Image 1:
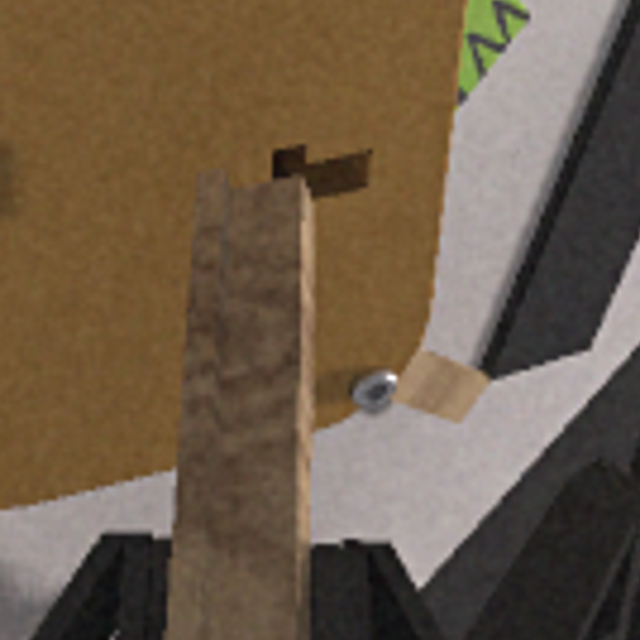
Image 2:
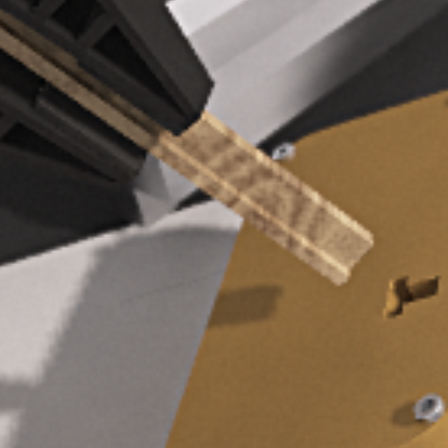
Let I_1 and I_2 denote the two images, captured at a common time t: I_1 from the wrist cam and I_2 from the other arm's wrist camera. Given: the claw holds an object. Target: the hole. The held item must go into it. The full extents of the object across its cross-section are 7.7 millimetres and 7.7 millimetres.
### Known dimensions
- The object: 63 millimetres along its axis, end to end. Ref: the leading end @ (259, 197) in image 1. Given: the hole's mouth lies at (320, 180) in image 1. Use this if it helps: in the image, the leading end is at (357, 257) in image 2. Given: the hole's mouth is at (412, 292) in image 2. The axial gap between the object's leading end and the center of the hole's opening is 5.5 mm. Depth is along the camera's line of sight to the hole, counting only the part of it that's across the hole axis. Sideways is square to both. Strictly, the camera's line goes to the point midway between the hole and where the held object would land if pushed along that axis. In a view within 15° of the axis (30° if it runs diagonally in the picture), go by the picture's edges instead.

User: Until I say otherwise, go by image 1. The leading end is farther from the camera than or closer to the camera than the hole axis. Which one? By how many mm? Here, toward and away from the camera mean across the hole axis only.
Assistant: 7 mm closer
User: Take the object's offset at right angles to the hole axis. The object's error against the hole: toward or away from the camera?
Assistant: Toward
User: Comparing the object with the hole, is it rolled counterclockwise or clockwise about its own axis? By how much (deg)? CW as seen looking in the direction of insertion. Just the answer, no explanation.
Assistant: 17 degrees counterclockwise
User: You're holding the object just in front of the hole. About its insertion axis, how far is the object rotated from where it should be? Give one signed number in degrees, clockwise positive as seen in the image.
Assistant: -17°
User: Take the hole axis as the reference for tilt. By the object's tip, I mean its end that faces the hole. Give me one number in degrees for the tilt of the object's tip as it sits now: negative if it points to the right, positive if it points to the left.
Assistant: -20°
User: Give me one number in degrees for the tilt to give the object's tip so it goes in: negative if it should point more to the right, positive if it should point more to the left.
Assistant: +20°
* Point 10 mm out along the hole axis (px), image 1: (366, 262)
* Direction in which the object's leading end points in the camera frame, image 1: [0.04, -0.71, 0.71]
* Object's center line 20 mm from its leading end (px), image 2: (250, 180)
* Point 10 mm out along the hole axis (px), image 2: (382, 245)
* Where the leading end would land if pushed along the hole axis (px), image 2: (373, 282)
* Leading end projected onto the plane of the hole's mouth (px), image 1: (235, 152)
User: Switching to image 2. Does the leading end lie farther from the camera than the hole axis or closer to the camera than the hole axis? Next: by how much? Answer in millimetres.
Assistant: 8 mm farther
